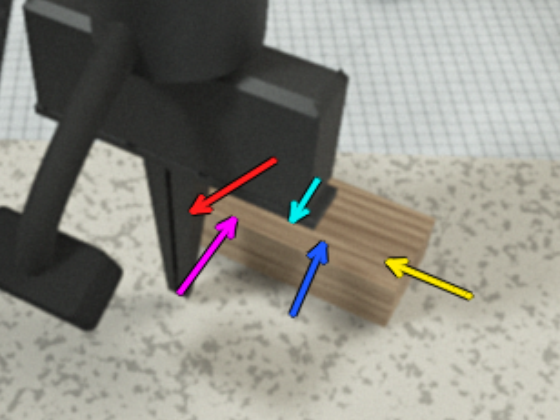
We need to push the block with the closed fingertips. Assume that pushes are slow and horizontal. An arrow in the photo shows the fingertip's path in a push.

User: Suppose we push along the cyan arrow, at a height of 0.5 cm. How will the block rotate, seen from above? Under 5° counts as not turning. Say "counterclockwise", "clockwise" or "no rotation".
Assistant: counterclockwise
